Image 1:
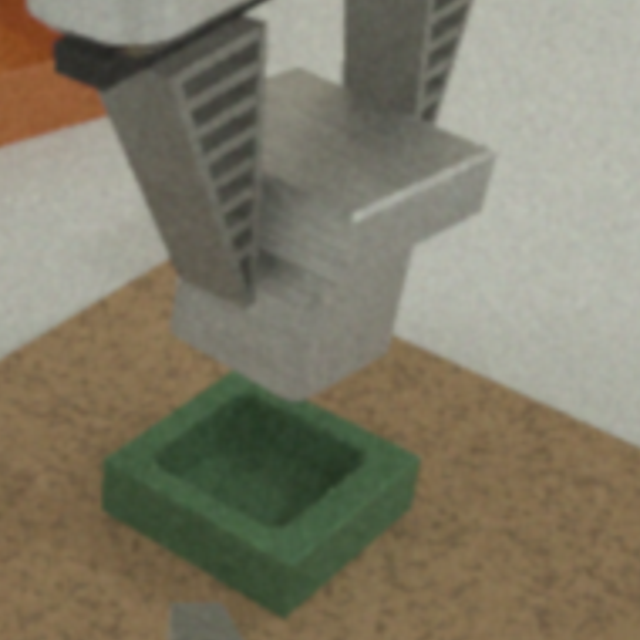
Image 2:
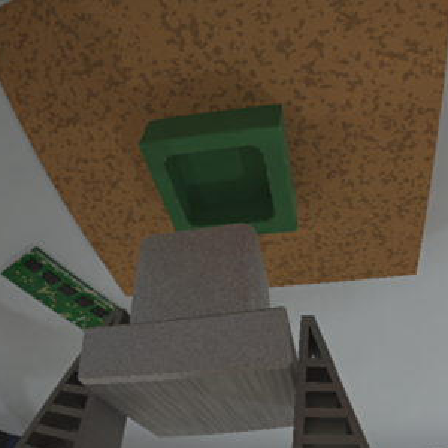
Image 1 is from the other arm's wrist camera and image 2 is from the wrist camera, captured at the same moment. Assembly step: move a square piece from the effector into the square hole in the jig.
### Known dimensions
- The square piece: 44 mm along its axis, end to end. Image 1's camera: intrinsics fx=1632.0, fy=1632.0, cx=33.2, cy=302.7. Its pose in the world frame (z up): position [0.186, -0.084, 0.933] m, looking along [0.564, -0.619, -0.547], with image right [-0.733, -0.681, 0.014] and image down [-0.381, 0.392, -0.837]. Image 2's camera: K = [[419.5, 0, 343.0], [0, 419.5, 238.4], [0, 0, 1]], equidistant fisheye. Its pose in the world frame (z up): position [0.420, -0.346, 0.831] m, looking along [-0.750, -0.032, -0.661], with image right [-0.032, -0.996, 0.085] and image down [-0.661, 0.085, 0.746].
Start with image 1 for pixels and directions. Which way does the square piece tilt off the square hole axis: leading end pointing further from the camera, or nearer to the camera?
Nearer

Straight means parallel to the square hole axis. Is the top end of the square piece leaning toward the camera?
No

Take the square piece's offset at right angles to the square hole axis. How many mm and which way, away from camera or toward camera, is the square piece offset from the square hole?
2 mm toward the camera.

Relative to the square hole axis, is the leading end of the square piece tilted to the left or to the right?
Left

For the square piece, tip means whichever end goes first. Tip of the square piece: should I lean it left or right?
Right.

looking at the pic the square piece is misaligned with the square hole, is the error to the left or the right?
to the right

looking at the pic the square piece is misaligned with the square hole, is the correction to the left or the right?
to the left

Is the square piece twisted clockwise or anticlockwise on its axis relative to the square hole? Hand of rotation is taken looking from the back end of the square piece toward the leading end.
Clockwise

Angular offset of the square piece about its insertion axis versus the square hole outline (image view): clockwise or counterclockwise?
clockwise
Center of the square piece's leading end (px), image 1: (279, 337)
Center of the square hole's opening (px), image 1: (259, 455)
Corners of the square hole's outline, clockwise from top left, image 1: (145, 457), (242, 388), (373, 454), (277, 531)
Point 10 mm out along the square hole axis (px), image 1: (263, 416)
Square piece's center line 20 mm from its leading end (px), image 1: (298, 247)
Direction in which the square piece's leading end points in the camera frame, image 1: [-0.10, 0.85, 0.51]
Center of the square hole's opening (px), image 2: (220, 190)
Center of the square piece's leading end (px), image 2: (207, 266)
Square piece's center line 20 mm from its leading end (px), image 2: (206, 326)
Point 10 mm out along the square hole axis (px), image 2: (217, 211)
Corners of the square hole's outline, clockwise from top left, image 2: (160, 157), (260, 145), (276, 220), (189, 228)
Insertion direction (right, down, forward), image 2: [-0.08, -0.75, 0.66]
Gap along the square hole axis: 31 mm
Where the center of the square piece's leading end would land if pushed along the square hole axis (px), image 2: (219, 195)
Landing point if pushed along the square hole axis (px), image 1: (264, 462)

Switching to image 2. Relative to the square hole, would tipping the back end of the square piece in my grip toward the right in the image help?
No

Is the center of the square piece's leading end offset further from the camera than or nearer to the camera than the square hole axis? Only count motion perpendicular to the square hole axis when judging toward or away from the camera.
Further

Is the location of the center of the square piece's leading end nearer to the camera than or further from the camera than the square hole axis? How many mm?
2 mm further
